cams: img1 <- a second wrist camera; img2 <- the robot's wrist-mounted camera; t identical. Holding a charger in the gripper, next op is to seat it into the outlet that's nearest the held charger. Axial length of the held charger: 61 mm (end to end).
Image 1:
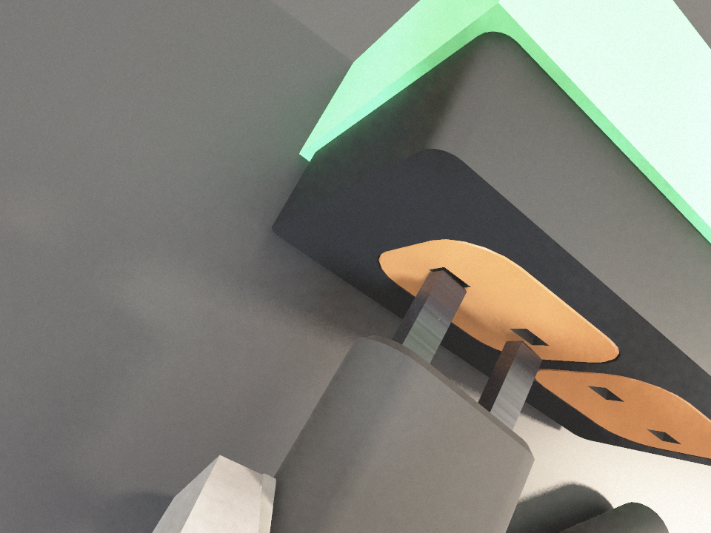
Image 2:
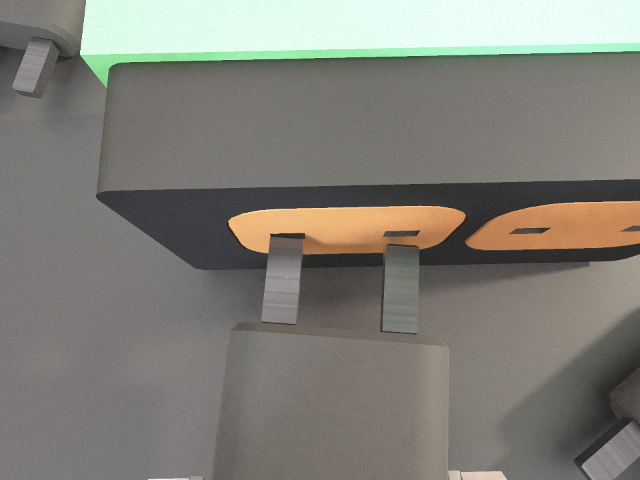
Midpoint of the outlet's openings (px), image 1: (491, 308)
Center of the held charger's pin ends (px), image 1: (488, 315)
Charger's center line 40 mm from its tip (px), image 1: (386, 524)
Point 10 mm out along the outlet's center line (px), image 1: (472, 357)
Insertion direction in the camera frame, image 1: [0.42, -0.84, 0.34]
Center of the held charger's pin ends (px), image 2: (344, 242)
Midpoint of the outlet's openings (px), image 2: (344, 235)
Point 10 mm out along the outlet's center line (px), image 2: (346, 286)
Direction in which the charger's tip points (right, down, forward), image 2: [0.08, -0.97, 0.24]
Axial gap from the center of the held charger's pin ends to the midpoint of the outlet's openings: 1.5 mm
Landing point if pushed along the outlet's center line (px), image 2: (344, 234)
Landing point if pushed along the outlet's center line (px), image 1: (491, 308)

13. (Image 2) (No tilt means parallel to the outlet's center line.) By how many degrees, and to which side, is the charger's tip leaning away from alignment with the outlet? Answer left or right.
6 degrees, right

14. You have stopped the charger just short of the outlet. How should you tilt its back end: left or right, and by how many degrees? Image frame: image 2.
Right, 6°

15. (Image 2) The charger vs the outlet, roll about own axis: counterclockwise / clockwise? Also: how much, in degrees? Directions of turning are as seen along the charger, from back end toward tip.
0°
